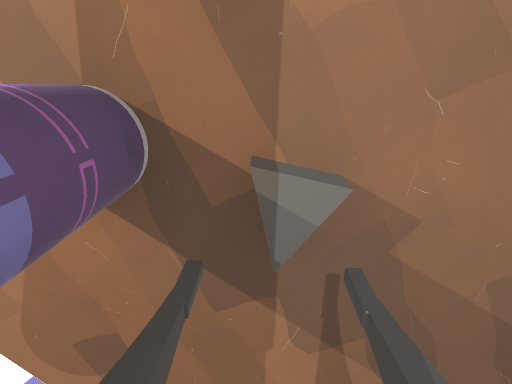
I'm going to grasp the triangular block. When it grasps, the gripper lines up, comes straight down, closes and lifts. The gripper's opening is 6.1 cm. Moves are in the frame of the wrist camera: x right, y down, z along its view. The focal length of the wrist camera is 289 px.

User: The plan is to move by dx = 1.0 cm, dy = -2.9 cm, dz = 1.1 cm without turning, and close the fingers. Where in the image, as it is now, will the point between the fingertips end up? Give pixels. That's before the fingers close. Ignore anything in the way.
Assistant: (292, 203)

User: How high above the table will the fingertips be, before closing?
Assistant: 0.8 cm

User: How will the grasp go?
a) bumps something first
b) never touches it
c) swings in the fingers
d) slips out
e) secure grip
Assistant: e
